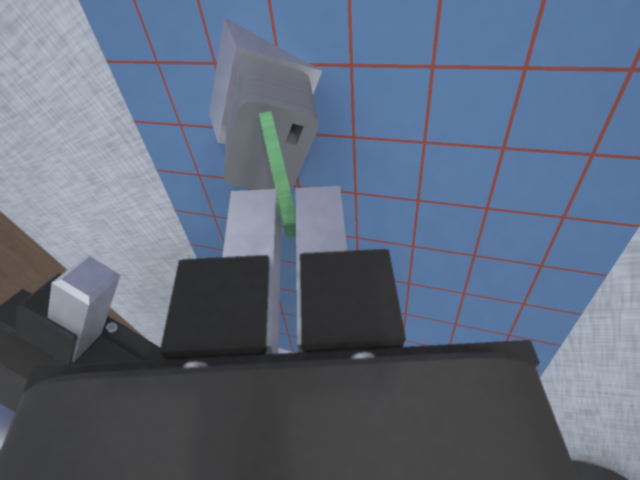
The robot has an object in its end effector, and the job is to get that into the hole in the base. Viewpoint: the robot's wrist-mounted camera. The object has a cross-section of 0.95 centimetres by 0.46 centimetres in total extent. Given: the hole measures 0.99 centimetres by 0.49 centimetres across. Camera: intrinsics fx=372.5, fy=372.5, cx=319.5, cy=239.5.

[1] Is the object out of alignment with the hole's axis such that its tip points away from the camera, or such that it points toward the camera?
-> toward
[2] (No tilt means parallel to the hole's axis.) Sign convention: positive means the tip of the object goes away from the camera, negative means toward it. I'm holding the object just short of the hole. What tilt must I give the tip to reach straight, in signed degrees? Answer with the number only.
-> 8.7
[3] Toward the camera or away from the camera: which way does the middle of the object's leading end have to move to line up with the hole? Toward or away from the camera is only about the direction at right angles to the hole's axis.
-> away
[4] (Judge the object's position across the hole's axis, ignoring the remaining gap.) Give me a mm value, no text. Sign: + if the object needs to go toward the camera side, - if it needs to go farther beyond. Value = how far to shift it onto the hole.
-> -9.3
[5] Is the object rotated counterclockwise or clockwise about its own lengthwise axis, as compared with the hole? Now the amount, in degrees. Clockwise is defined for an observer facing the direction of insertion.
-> counterclockwise, 21.8°
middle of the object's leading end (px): [266, 121]
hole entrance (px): [294, 134]
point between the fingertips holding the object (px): [288, 201]
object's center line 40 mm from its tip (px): [286, 208]
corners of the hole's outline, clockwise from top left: [292, 123], [304, 126], [296, 145], [285, 142]
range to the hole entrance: 15.8 cm
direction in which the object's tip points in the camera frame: [-0.23, -0.87, 0.44]
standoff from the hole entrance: 3.0 mm
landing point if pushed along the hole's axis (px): [266, 116]
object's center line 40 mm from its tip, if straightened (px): [270, 199]
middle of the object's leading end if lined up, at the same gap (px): [295, 139]
